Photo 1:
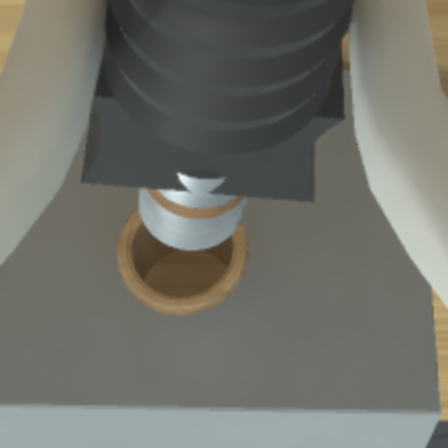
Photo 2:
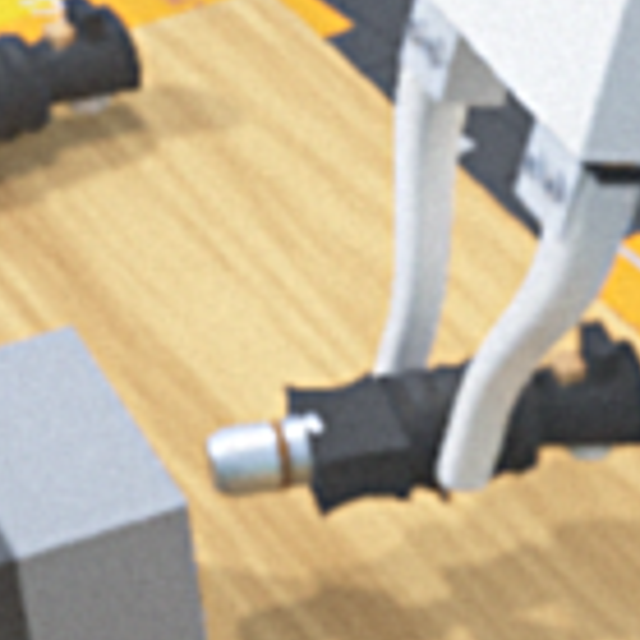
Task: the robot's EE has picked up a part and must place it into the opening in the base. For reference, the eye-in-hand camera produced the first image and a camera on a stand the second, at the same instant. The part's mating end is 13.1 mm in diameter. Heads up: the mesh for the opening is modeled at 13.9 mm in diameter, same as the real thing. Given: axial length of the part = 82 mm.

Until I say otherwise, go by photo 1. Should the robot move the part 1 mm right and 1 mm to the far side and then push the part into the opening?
Not yet. That move goes the wrong way. Tilt the part's rear end 8° left and 2° to the near side, pivoting on its leading end. Shift the part 1 mm left and 1 mm to the far side. Then slide it straight in.

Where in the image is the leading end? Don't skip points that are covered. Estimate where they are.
x=188, y=214

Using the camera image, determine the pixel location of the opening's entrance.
x=182, y=246

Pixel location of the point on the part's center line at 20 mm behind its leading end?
x=204, y=128

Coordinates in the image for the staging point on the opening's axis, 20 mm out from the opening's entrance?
x=173, y=178

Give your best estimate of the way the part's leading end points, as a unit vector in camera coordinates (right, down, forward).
[-0.16, 0.63, 0.76]

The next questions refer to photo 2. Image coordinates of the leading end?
x=212, y=467

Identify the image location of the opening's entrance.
x=147, y=487

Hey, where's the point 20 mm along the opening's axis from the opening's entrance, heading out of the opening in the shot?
x=249, y=454

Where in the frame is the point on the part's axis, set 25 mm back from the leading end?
x=344, y=443

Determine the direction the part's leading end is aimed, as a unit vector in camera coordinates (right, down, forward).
[-0.93, 0.17, -0.33]

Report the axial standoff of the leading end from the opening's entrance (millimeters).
12

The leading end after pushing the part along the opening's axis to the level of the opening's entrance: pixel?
x=149, y=487

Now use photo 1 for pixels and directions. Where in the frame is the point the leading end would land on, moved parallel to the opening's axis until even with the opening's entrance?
x=193, y=253

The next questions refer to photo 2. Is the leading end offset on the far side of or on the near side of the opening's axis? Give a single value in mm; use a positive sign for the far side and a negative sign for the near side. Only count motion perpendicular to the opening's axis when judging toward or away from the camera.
-2

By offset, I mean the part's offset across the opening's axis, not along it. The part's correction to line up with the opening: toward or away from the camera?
Away
